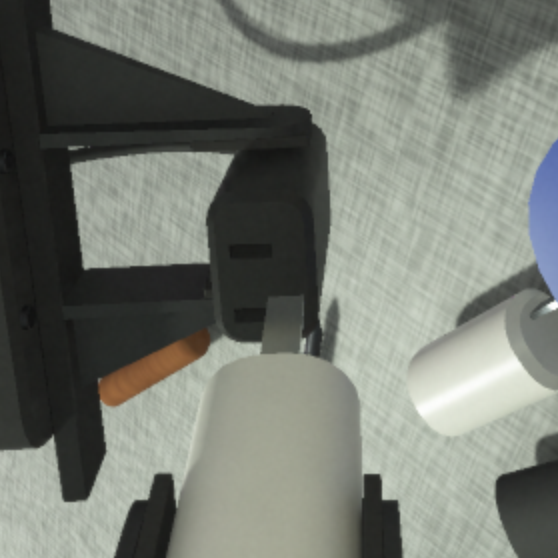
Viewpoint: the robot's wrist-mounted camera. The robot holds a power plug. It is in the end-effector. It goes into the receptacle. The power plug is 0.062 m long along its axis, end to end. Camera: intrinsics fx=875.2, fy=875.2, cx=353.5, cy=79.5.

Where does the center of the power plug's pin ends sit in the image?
[289, 327]
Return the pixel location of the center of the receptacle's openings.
[253, 283]
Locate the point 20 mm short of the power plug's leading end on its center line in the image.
[281, 410]
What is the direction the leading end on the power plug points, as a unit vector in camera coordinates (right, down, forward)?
[0.00, -0.40, 0.92]
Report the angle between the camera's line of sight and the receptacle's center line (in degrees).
28
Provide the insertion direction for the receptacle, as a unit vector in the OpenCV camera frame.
[0.03, -0.24, 0.97]
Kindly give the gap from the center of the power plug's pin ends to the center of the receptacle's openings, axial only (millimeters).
4.0
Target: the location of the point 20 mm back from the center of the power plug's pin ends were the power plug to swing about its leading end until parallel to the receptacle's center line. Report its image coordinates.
[277, 392]
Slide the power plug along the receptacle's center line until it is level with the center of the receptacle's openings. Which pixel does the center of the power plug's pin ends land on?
[291, 315]
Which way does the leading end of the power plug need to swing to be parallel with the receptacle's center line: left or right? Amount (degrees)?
4 degrees right
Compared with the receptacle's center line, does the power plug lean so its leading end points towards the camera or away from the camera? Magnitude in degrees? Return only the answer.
9 degrees towards
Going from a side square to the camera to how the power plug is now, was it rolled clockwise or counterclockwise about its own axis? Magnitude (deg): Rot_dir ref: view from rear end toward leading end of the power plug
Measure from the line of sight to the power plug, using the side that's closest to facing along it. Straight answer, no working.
10 degrees counterclockwise
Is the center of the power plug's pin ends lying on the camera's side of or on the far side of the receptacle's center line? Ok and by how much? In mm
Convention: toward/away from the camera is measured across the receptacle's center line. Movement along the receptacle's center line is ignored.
4.6 mm to the far side
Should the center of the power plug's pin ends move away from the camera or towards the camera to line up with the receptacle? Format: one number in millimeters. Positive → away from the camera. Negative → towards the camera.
-4.6
